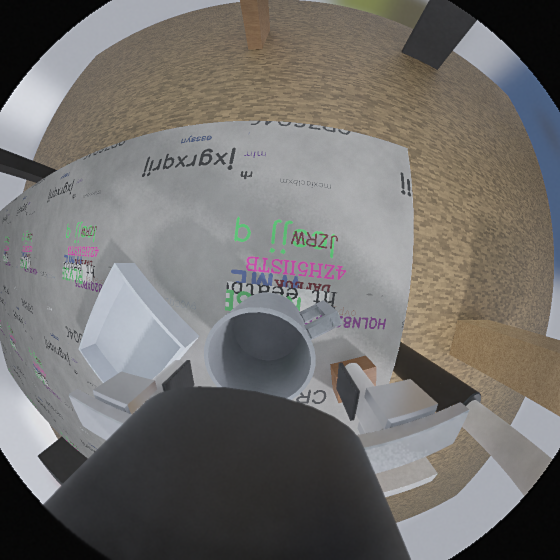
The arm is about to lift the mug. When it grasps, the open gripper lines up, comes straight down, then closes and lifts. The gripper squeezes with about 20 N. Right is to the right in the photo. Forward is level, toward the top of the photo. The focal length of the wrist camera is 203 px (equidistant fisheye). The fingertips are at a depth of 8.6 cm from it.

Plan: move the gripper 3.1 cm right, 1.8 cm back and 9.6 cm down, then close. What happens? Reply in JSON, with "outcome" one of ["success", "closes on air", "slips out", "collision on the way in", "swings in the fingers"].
{"outcome": "success"}

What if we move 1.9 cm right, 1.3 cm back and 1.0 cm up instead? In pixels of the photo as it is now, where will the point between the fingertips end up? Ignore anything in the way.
(303, 412)

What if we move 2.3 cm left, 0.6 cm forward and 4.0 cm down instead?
(233, 337)

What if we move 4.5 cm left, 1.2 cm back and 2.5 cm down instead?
(196, 368)

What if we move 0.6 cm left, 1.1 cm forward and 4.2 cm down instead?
(259, 329)

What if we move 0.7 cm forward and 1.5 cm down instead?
(264, 352)

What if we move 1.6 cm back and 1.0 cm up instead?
(261, 417)

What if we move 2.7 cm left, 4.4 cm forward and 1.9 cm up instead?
(179, 286)

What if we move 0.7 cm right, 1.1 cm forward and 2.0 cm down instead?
(278, 341)
